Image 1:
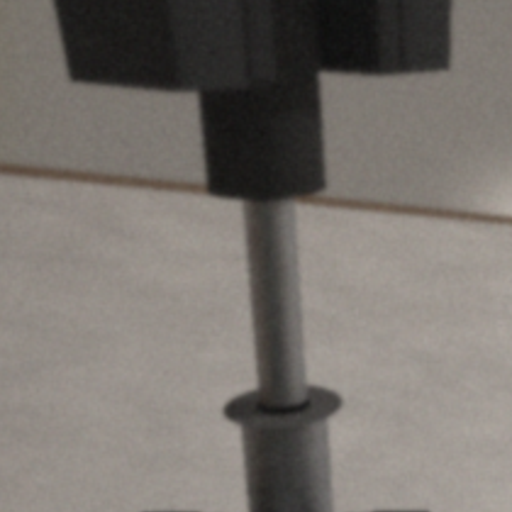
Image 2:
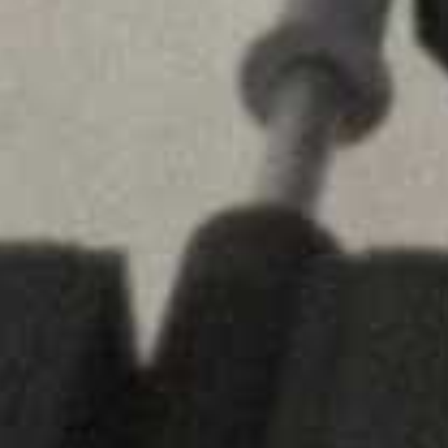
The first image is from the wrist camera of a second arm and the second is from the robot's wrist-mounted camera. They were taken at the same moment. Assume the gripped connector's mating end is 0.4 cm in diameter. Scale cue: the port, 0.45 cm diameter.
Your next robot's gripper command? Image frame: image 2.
It's lined up and straight, so slide it straight in.
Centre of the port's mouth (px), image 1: [283, 405]
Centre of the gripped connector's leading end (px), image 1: [283, 404]
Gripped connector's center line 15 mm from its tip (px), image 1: [270, 227]
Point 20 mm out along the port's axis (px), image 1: [265, 166]
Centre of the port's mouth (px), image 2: [315, 86]
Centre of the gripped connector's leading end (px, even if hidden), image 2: [315, 87]
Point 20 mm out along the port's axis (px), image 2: [261, 291]
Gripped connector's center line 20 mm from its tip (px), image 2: [260, 294]
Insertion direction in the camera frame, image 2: [0.01, -0.50, 0.87]
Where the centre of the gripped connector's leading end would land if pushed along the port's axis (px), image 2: [315, 85]
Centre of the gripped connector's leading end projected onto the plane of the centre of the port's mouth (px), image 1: [283, 406]
